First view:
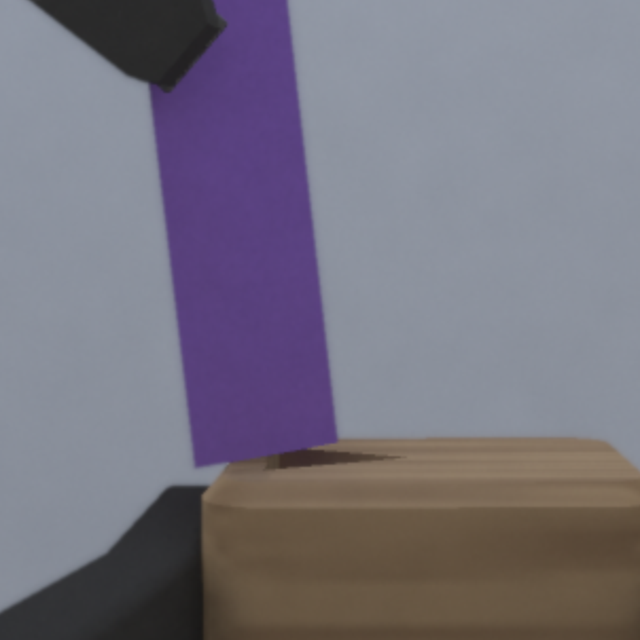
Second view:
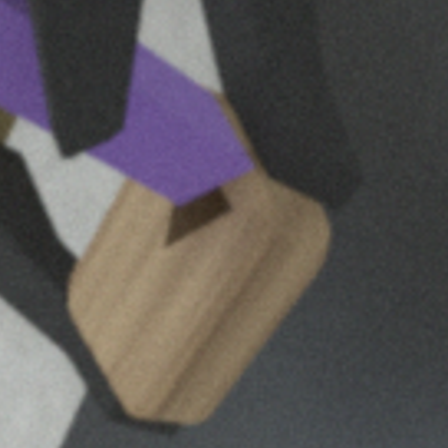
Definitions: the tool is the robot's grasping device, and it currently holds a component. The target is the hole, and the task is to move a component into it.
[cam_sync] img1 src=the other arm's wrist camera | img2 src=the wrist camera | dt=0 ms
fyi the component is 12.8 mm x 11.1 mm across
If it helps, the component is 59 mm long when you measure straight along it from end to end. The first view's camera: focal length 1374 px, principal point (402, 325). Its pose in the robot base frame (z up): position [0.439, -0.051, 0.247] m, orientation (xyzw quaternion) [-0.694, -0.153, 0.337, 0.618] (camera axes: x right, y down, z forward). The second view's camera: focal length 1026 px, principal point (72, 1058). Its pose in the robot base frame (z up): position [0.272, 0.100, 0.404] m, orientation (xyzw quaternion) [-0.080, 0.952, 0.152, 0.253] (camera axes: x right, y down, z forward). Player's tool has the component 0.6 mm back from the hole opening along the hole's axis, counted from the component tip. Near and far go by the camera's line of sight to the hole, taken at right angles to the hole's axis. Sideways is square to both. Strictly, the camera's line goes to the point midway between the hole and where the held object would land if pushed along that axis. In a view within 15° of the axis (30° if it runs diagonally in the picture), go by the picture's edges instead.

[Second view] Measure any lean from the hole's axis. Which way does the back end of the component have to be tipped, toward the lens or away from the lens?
Away from the lens
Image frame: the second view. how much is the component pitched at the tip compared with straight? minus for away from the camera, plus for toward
-3°
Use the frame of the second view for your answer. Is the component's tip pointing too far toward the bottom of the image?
Yes
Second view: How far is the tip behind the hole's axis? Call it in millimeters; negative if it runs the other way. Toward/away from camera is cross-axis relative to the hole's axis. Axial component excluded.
-2.0
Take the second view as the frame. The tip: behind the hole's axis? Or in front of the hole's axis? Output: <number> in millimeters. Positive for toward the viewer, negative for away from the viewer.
2.0
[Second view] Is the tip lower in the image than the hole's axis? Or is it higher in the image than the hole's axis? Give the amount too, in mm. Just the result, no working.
Higher, 5.2 mm
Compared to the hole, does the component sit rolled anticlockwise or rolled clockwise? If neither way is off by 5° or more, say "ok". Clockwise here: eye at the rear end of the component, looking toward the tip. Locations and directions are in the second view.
ok
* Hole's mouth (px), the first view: (317, 457)
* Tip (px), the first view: (250, 451)
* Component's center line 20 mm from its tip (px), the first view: (223, 215)
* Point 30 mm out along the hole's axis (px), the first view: (315, 101)
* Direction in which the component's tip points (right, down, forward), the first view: [0.11, 0.99, 0.06]
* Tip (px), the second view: (213, 156)
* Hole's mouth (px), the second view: (194, 198)
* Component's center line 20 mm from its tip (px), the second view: (130, 102)
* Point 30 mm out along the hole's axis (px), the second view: (50, 151)
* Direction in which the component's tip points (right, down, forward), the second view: [0.64, -0.28, 0.72]
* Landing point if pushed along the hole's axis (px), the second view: (216, 157)
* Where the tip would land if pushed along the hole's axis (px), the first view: (251, 458)
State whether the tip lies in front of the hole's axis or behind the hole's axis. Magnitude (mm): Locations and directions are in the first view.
In front, 0.1 mm
